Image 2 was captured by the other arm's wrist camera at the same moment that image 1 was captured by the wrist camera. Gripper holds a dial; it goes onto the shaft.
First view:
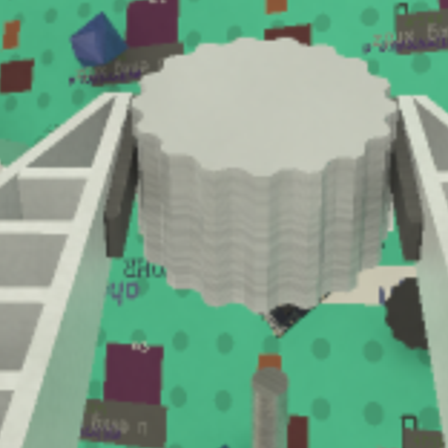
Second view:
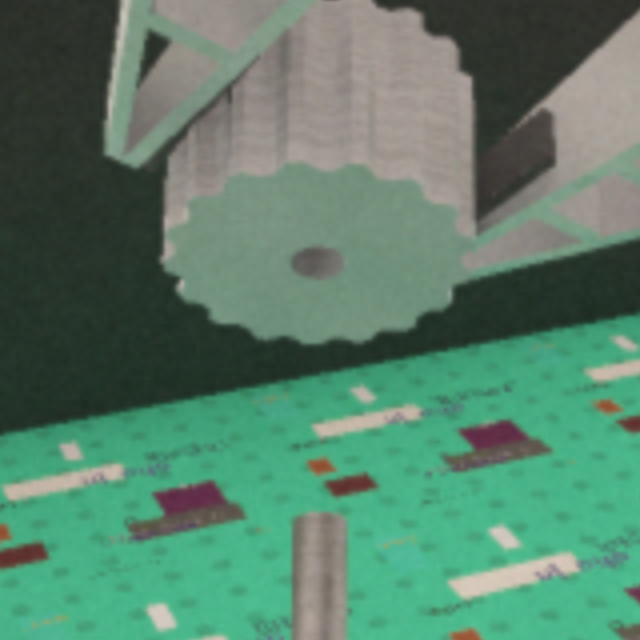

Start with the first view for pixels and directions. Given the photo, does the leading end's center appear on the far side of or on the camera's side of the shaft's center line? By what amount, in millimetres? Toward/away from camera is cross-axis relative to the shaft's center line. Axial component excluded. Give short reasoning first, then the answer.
The first view: leading end at (263, 224), shaft at (269, 381)
The second view: leading end at (318, 263), shaft at (320, 523)
Let g be the gap along the axis, d the offset away from the first view's camera, and s the offset to the right in the first view
s ≈ -1.1 mm
In the first view it looks 18.2 mm out along the axis: 0.68 g + 0.73 d = 18.2
In the second view it looks 25.3 mm out along the axis: 0.92 g - 0.32 d - 0.22 s = 25.3
Solving: g = 27.1 mm, d = -0.3 mm
Answer: camera's side, 0.3 mm

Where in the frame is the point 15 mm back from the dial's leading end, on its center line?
(264, 121)

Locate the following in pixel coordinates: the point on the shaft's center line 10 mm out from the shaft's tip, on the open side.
(270, 326)

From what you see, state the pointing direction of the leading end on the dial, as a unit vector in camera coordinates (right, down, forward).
[0.00, 0.90, 0.44]

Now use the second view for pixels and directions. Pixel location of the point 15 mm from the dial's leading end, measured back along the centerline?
(320, 132)

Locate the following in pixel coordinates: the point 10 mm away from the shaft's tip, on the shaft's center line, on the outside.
(322, 426)

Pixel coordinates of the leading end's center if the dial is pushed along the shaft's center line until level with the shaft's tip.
(313, 518)

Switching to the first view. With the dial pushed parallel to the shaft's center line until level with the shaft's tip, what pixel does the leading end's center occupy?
(261, 384)
